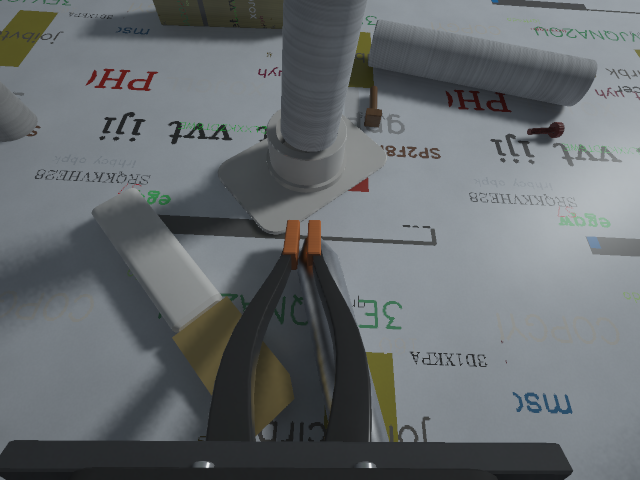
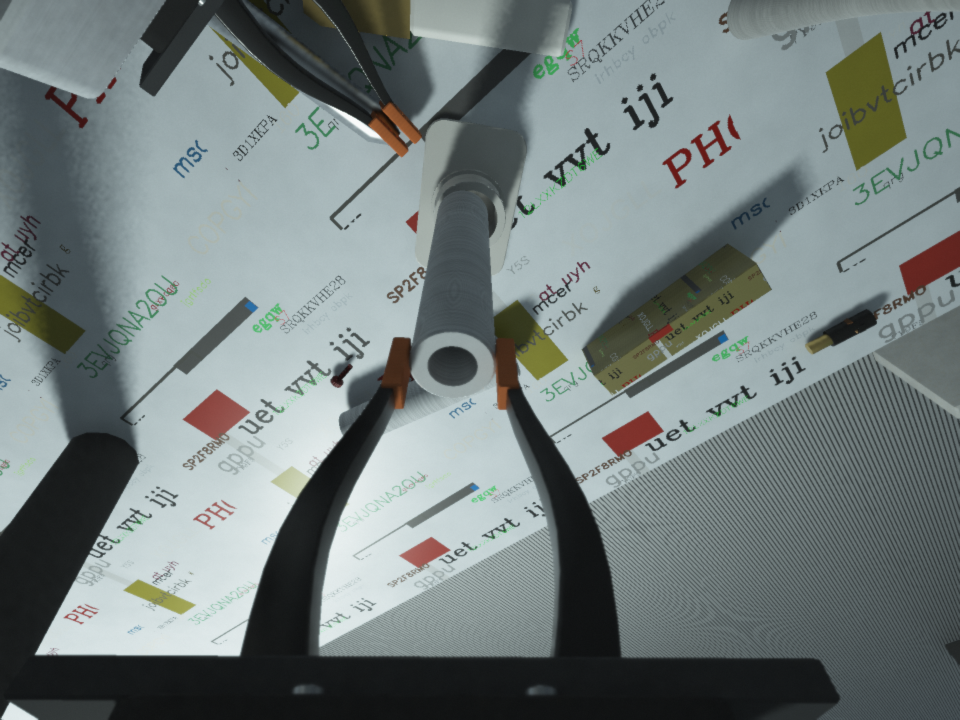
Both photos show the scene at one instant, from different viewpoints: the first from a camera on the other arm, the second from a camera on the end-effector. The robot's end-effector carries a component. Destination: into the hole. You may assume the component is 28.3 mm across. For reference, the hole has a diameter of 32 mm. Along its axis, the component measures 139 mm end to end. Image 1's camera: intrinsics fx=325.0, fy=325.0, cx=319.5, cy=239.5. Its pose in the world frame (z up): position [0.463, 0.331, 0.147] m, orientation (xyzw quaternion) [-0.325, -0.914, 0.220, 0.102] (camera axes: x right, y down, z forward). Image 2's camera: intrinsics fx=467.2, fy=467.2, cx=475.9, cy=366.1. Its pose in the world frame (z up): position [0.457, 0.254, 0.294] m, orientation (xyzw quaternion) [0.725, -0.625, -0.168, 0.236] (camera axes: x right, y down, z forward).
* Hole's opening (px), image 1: (307,129)
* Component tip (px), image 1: (309,130)
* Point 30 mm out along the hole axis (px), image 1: (307,75)
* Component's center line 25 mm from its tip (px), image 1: (314,85)
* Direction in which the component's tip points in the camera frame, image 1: [-0.12, 0.48, 0.87]
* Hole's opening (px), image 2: (469,219)
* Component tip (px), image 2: (462,216)
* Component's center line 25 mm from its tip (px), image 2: (461,233)
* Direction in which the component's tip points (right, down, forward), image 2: [0.00, -0.60, 0.80]
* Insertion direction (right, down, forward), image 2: [-0.05, -0.55, 0.83]
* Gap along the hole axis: 4.0 mm
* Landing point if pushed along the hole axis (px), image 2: (462,214)
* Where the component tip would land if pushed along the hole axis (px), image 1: (309,136)

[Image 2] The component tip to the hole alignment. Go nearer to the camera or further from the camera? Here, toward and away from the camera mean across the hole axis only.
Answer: Further

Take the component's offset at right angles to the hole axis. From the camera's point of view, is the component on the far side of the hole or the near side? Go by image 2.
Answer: The near side

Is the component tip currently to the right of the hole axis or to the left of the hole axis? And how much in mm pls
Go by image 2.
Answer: 3.7 mm left

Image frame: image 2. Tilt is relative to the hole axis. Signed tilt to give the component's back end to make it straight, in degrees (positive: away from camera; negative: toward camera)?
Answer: -3°

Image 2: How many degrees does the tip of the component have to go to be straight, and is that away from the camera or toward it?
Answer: 3°, away from the camera

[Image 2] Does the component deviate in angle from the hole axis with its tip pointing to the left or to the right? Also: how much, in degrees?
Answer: 3° right

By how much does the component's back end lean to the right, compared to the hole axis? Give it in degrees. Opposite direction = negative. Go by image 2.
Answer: -3
